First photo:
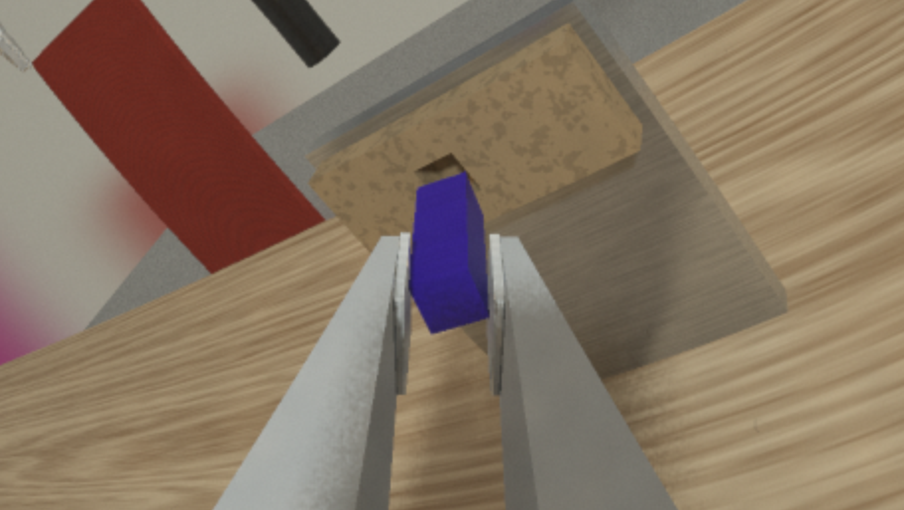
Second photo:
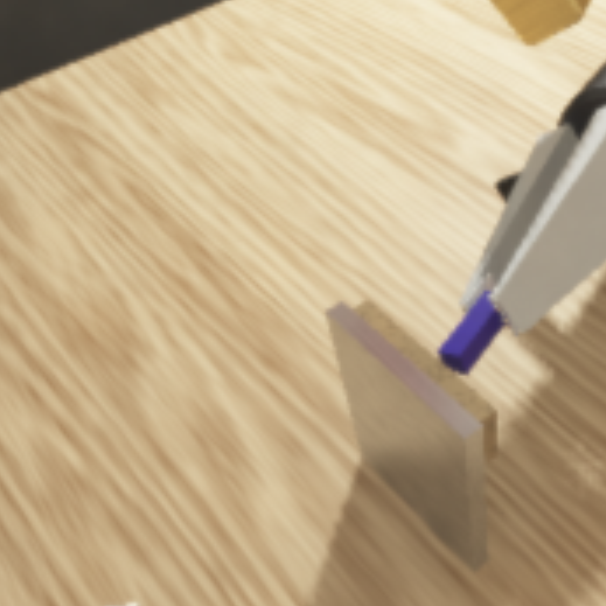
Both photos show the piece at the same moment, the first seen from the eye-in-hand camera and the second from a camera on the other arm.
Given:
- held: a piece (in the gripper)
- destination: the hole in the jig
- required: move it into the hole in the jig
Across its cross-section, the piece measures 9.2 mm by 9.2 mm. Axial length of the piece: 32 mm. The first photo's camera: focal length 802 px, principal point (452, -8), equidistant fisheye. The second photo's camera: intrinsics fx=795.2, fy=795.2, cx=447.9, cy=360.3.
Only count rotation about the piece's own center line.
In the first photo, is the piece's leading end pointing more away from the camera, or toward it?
Away
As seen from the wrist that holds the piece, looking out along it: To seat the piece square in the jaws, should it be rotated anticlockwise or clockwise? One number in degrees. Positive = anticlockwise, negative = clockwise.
-21
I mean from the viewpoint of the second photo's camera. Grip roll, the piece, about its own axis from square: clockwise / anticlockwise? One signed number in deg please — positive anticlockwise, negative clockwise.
-21
